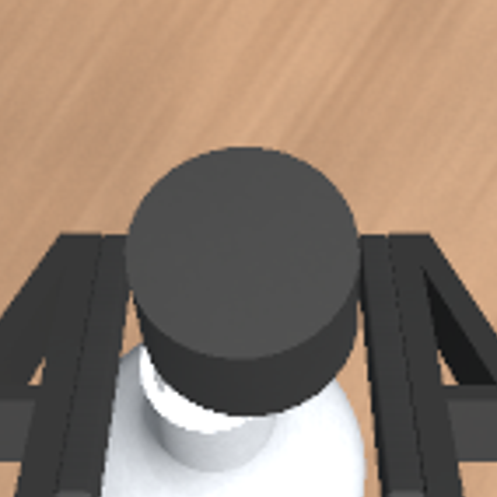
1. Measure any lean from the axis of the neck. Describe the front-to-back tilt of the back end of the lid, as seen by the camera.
Leaning away from the camera

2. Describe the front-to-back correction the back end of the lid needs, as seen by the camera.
Leaning toward the camera

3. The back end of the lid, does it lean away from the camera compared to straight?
Yes

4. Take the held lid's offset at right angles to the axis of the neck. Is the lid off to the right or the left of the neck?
It's off to the right.

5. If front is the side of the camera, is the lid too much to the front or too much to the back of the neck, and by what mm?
Too much to the back, 0.7 mm.
